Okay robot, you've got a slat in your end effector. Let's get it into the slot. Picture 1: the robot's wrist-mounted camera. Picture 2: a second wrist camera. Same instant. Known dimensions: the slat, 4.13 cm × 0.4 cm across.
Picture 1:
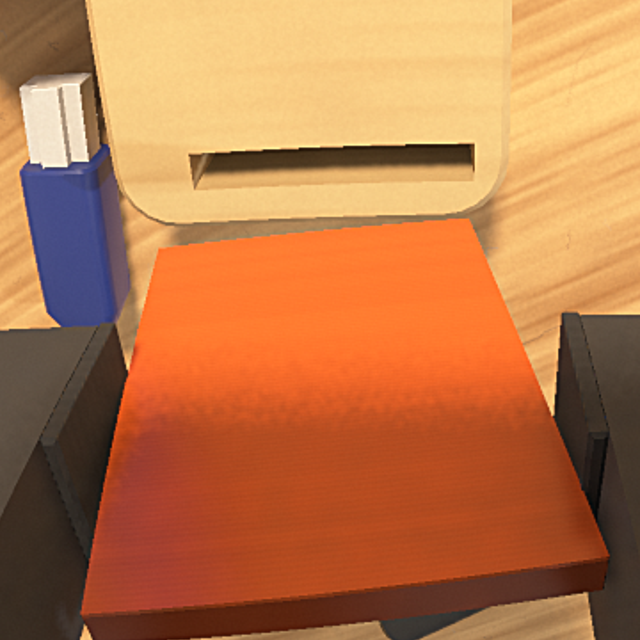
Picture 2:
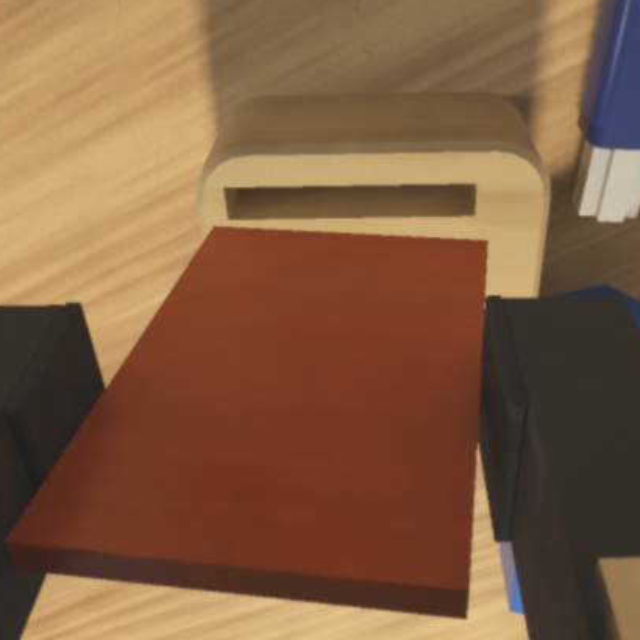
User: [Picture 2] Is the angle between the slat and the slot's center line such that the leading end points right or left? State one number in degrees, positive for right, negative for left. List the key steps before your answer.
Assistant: Leading end at (348, 244)
50 mm back along its center line: (264, 484)
If it were straight, that would be at (337, 485)
The difference has a component of 73.2 px left
At about 10.14 px/mm, that's 73.2 / 10.14 = 7.2 mm
Its back end leans asin(7.2 / 50) = 8° that way, so its leading end points right
=> 8

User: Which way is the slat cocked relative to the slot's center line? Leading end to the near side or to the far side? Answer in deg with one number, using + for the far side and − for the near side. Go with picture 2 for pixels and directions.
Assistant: -1

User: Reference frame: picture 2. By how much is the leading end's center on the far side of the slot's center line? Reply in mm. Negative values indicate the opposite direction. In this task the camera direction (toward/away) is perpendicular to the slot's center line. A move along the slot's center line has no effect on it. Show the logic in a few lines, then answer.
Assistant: Picture 2: leading end at (348, 244), slot at (350, 202)
Picture 1: leading end at (314, 244), slot at (330, 165)
Let g be the gap along the axis, d the offset away from picture 2's camera, and s the offset to the right in picture 2
s ≈ 0.0 mm
In picture 2 it looks 6.2 mm out along the axis: 0.42 g + 0.91 d = 6.2
In picture 1 it looks 10.6 mm out along the axis: 0.39 g - 0.9 d + 0.21 s = 10.6
Solving: g = 20.8 mm, d = -2.8 mm
=> -2.8

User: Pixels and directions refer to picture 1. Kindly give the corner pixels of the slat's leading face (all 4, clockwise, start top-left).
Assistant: (158, 247), (468, 217), (468, 244), (163, 274)

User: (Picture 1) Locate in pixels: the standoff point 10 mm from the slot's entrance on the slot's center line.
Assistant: (322, 192)

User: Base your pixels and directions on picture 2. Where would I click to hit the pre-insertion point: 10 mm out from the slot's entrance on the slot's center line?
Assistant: (349, 228)

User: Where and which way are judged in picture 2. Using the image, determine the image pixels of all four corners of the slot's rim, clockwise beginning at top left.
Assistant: (223, 187), (477, 183), (474, 216), (227, 220)

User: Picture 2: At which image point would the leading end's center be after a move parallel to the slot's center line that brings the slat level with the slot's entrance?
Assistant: (351, 186)

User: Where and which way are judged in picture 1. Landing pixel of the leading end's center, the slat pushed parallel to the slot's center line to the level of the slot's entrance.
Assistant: (329, 182)
